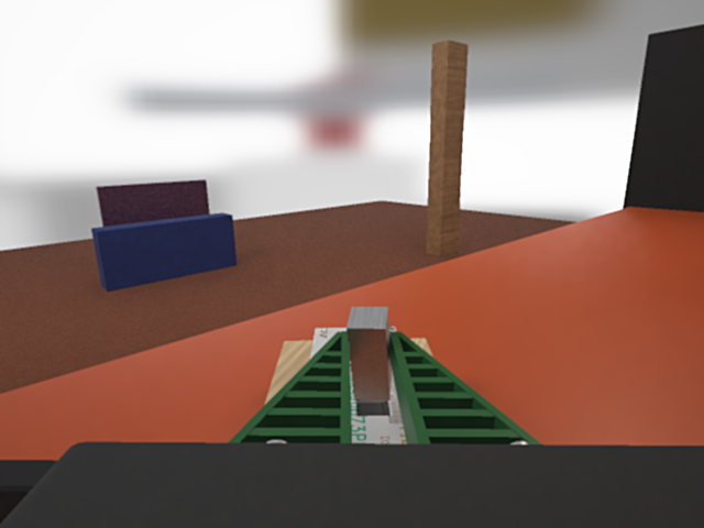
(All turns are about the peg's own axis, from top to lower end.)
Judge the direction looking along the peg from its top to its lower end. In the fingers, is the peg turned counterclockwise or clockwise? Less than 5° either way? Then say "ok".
clockwise
